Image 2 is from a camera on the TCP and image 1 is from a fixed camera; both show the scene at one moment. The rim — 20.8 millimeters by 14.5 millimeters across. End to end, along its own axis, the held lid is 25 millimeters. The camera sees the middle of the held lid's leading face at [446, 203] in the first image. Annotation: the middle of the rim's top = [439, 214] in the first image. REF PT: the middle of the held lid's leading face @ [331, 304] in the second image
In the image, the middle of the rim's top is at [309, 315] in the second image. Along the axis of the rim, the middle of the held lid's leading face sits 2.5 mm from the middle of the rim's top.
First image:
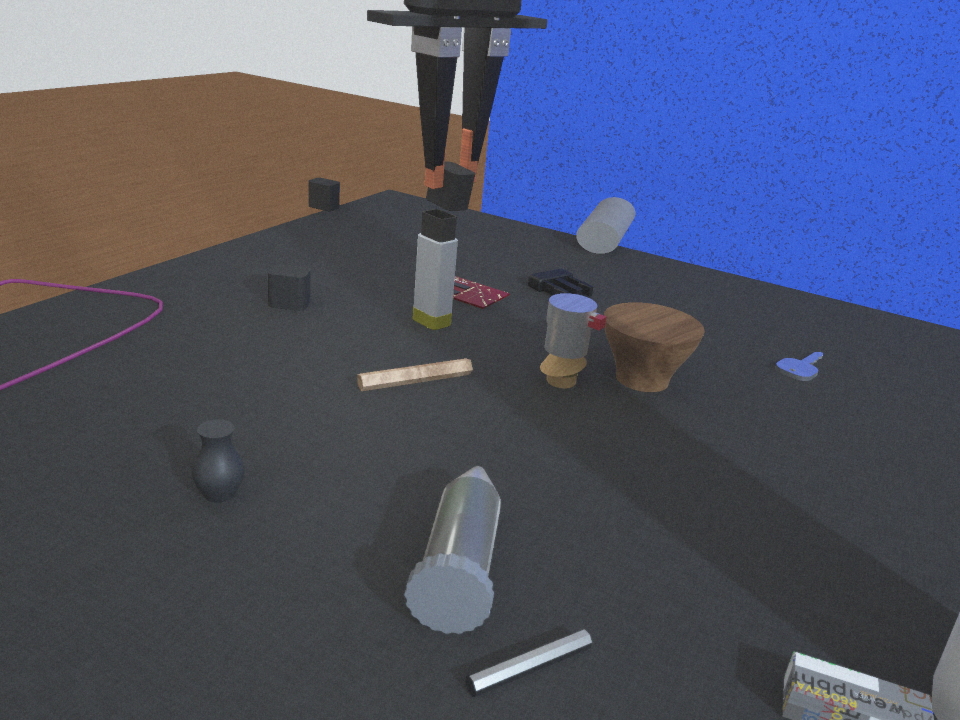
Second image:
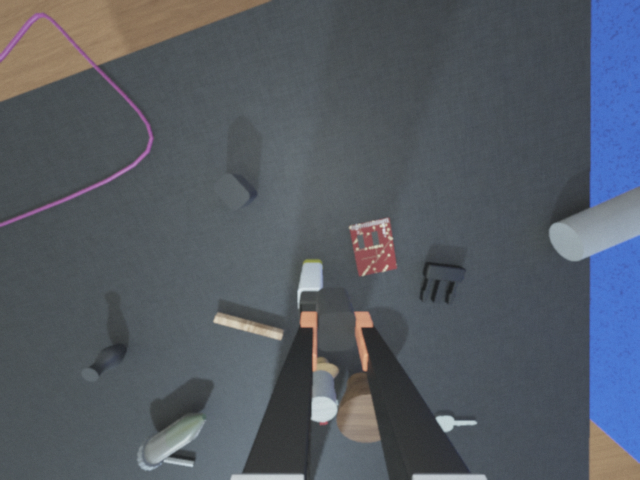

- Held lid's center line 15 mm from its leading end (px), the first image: [451, 182]
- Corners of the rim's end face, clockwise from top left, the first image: [420, 211], [437, 208], [458, 216], [442, 219]
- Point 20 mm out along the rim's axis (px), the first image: [441, 184]
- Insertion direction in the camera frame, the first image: [-0.09, 0.89, 0.44]
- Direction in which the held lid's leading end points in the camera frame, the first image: [-0.21, 0.87, 0.45]
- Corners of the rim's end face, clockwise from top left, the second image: [298, 301], [320, 301], [320, 328], [299, 328]
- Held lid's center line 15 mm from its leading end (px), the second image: [334, 320]
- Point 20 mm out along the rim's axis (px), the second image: [307, 334]
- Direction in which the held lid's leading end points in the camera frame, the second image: [-0.08, -0.35, 0.93]
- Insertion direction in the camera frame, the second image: [0.00, -0.26, 0.97]
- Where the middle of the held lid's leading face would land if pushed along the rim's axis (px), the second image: [331, 303]
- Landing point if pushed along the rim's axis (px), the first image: [446, 207]
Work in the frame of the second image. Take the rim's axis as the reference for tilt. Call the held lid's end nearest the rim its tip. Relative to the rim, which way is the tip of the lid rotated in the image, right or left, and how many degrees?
Left, 4 degrees
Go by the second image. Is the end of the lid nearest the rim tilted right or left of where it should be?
left
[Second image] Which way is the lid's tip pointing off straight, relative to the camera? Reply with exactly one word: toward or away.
toward
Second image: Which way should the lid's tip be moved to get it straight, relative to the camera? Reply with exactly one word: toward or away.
away
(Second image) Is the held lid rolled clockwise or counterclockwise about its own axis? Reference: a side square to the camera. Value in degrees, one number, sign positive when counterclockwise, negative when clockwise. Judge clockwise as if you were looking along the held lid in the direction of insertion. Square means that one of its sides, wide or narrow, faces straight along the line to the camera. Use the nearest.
-11
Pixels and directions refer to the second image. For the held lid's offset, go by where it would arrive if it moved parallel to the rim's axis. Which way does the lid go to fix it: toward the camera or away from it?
Away from the camera, 9.4 mm.
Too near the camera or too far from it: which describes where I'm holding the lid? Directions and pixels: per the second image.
Too near the camera.
